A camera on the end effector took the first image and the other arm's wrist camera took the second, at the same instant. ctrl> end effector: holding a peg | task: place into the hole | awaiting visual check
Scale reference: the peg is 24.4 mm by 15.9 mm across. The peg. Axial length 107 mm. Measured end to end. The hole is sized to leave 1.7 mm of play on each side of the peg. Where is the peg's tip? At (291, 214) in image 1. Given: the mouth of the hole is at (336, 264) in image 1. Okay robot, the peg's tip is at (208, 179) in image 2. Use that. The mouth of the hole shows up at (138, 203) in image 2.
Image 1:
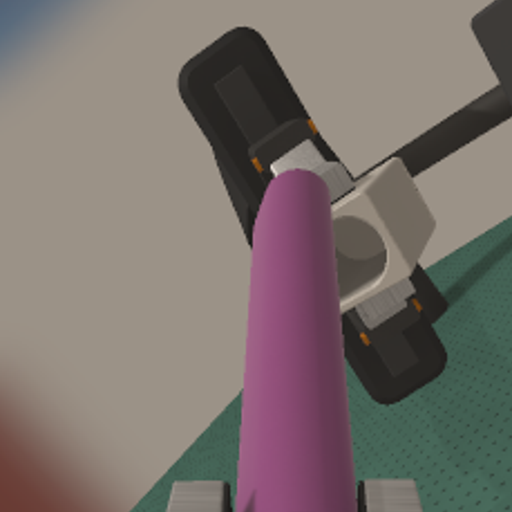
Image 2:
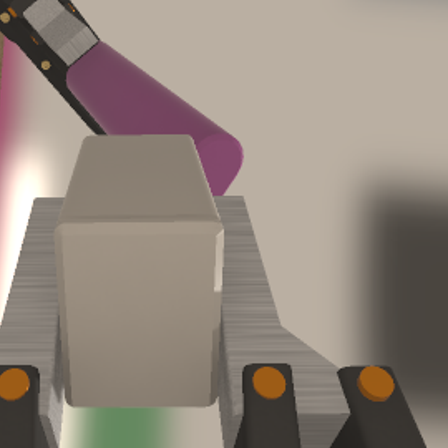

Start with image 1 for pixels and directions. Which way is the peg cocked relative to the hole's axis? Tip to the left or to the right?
Left
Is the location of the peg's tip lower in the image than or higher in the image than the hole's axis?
Higher
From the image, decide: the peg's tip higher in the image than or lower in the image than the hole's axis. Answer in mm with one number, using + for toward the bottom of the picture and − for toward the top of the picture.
-15.2
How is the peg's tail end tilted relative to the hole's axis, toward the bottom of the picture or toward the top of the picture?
Down
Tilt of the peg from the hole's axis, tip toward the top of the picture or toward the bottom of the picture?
Up
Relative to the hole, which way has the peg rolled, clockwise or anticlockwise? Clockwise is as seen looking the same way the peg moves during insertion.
Anticlockwise
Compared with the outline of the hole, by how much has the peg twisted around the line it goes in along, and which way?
Anticlockwise, 33°.
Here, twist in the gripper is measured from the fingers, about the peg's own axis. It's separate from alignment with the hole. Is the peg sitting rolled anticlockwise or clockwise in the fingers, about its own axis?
Clockwise
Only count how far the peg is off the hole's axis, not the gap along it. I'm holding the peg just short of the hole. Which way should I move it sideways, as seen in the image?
Right.
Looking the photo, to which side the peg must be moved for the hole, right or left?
Right
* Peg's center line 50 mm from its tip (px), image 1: (292, 337)
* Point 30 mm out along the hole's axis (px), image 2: (138, 162)
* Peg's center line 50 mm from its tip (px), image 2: (137, 113)
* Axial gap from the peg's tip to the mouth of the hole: 11.7 mm
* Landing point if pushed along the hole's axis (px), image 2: (214, 196)
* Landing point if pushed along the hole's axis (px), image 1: (304, 202)
